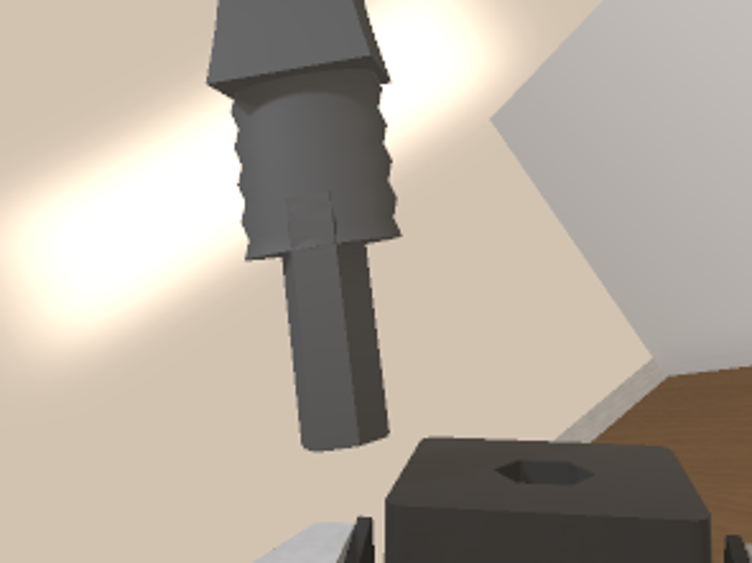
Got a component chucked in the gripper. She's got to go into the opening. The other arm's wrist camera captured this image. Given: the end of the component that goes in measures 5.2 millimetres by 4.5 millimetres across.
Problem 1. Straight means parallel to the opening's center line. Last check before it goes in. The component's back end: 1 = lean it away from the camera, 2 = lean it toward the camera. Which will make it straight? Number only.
2
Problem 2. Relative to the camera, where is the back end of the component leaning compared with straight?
Away from the camera
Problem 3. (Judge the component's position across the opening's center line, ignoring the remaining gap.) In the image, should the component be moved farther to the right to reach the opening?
Yes
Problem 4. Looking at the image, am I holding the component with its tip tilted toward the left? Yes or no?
No
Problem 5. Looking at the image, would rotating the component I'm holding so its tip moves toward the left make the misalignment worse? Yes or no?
No
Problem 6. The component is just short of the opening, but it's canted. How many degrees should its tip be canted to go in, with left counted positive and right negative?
+9°
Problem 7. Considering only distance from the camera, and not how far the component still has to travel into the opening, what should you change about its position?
Move it farther from the camera
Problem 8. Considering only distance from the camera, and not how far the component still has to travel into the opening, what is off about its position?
It is too close to the camera
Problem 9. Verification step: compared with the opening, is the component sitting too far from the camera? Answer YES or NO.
NO
